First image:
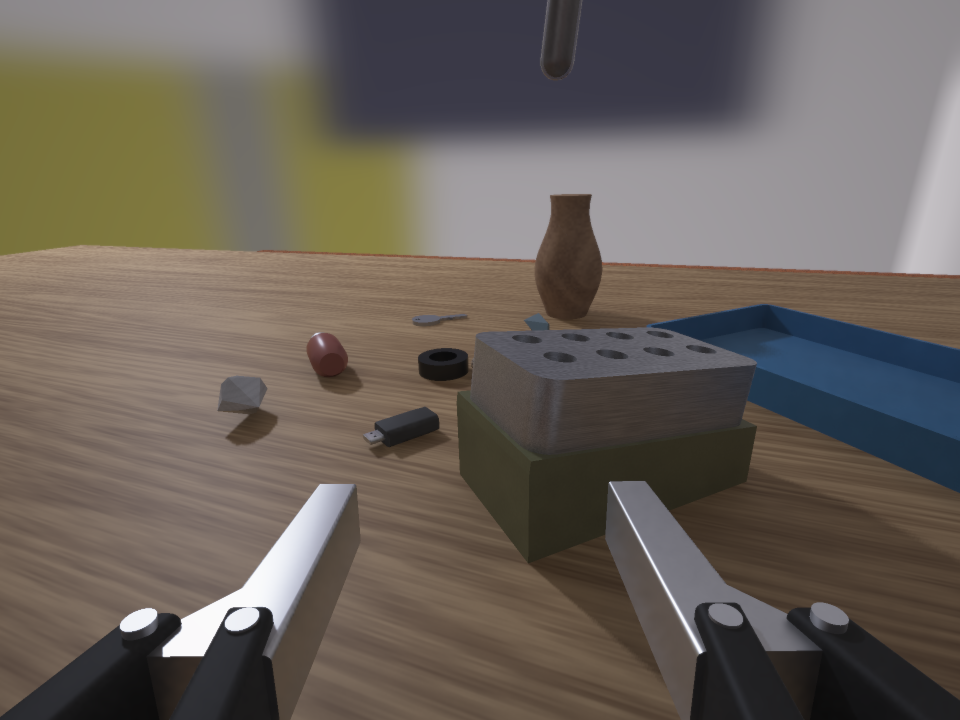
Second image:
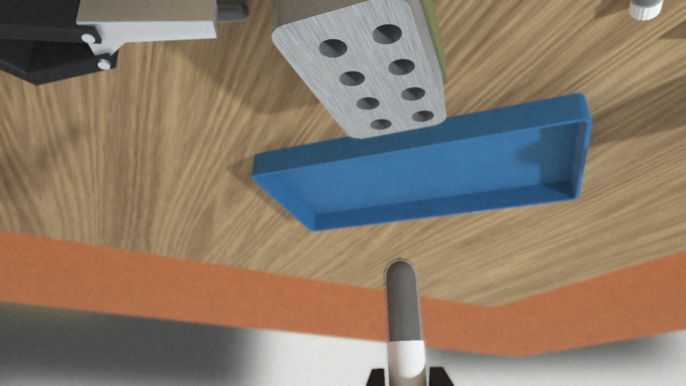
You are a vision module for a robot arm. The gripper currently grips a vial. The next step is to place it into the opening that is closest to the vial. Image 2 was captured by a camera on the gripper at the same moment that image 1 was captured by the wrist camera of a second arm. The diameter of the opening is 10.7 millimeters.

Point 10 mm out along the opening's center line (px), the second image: [388, 57]
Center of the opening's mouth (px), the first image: [527, 339]
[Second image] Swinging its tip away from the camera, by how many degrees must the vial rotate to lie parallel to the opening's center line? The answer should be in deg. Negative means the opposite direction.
0
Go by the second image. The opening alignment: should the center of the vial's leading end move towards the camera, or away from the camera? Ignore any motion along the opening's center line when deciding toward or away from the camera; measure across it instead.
Away
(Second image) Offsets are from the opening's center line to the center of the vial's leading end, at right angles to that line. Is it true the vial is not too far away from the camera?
Yes
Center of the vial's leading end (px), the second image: [399, 258]
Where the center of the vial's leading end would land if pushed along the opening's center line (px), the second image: [385, 31]
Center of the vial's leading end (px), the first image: [554, 79]
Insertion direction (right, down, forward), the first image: [-0.09, 0.95, 0.30]
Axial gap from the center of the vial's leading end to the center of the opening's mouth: 81.1 mm
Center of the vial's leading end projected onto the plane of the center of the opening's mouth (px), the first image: [523, 339]
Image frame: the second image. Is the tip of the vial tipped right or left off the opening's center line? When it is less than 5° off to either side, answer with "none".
none
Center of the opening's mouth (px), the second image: [387, 34]
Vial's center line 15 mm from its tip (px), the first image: [562, 22]
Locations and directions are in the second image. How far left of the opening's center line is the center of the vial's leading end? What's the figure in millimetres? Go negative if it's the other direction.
0.4
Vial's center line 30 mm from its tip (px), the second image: [406, 369]
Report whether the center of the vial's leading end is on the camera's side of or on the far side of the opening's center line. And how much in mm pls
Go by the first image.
Camera's side, 0.9 mm
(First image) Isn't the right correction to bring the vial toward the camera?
No
